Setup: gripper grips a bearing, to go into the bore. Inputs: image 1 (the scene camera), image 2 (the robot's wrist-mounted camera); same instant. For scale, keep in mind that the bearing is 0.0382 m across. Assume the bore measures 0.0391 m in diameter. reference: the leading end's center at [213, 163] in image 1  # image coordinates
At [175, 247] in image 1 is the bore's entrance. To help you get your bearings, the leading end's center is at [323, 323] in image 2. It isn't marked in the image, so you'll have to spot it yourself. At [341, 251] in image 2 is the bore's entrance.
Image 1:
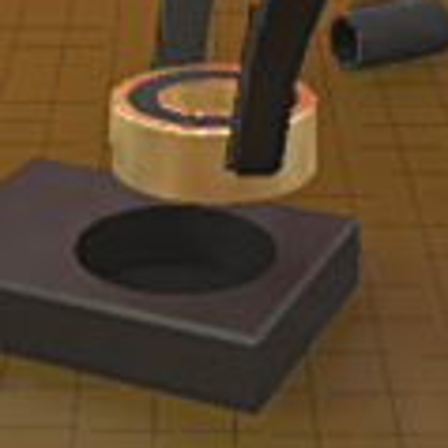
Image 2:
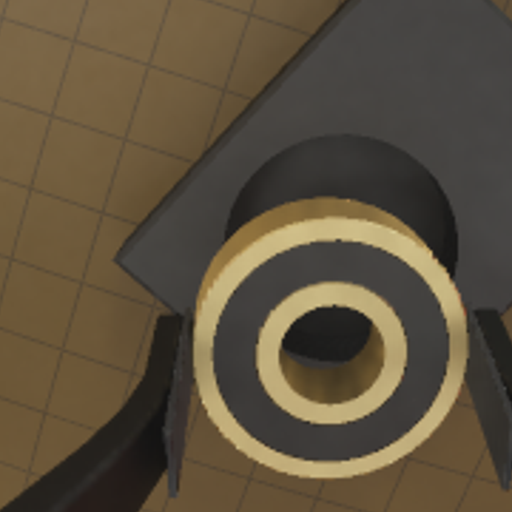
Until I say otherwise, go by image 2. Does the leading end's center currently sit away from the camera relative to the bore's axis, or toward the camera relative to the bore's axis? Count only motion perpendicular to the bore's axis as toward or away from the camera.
away
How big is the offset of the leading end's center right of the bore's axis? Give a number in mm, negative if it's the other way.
-5.0
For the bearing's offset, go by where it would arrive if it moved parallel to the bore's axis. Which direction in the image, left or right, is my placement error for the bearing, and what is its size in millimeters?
Left, 5.0 mm
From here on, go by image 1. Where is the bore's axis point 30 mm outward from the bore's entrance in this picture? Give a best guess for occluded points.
[175, 101]
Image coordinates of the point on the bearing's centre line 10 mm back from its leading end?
[212, 113]
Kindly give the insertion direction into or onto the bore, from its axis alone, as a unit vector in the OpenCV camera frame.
[0.02, 0.98, 0.21]
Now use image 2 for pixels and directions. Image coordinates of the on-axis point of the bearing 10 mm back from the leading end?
[329, 347]
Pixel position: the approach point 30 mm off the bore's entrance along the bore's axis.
[356, 307]
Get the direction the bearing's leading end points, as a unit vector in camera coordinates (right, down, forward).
[-0.05, -0.23, 0.97]
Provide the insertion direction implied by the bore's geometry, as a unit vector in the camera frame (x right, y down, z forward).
[-0.01, -0.23, 0.97]
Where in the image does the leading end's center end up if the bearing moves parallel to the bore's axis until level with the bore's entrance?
[318, 288]
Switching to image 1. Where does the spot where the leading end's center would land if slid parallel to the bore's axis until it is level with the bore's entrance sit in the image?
[213, 252]
